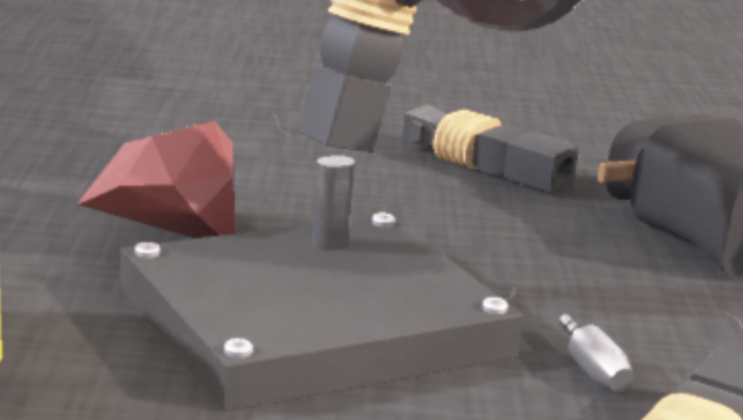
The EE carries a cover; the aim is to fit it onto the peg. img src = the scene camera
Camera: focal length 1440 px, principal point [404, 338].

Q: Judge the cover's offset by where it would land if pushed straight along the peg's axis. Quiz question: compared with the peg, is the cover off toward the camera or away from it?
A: Toward it
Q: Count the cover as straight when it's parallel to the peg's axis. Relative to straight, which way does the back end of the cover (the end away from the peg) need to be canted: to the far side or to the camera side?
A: Camera side
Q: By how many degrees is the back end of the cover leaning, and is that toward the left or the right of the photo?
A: 11.5°, toward the right.
